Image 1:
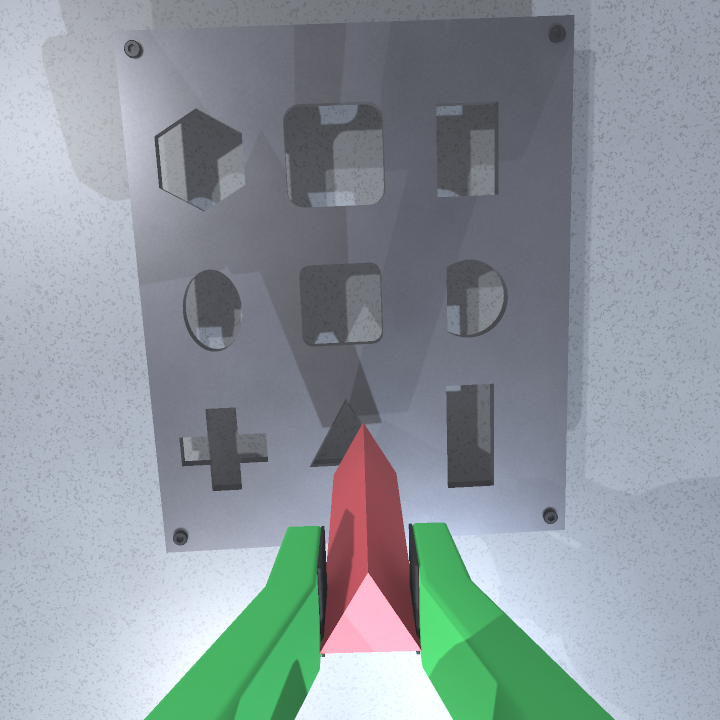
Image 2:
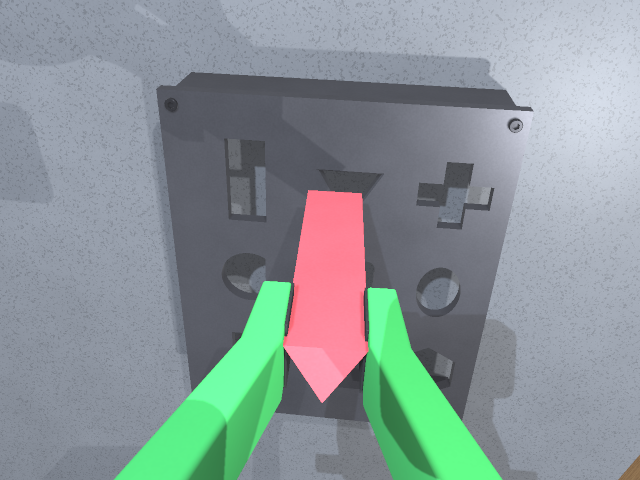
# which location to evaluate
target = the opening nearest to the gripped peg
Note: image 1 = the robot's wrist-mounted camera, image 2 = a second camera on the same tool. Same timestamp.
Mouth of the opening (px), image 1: (347, 443)
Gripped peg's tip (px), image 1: (364, 457)
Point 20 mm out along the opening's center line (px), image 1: (350, 462)
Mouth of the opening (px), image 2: (348, 189)
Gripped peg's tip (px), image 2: (334, 205)
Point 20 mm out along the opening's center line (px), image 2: (345, 212)
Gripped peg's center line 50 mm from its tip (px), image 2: (329, 275)
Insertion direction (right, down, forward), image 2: [0.10, -0.51, 0.85]
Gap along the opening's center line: 15.4 mm
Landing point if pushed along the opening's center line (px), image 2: (337, 188)
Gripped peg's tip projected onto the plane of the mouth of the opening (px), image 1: (361, 442)
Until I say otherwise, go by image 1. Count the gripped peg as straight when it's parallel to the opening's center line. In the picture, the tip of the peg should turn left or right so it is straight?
left
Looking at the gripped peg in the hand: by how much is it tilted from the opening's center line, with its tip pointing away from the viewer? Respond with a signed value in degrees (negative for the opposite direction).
-2
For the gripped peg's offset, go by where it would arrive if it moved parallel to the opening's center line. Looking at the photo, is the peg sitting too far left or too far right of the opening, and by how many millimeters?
Too far right, 4.7 mm
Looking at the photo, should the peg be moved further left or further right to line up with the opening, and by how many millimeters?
Further left, 4.7 mm
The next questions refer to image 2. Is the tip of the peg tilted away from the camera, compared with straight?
Yes
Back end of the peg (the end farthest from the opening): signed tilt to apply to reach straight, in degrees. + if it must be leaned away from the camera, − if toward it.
3°
